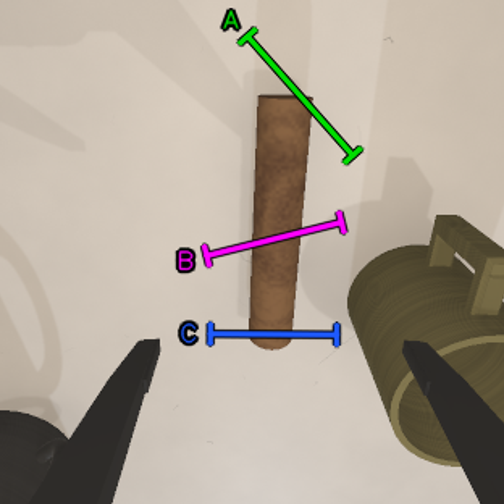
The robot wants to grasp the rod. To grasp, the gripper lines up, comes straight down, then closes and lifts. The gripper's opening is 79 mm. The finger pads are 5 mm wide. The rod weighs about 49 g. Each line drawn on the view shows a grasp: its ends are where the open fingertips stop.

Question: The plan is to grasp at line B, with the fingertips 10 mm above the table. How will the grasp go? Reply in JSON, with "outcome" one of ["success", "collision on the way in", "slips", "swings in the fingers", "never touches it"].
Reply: {"outcome": "success"}
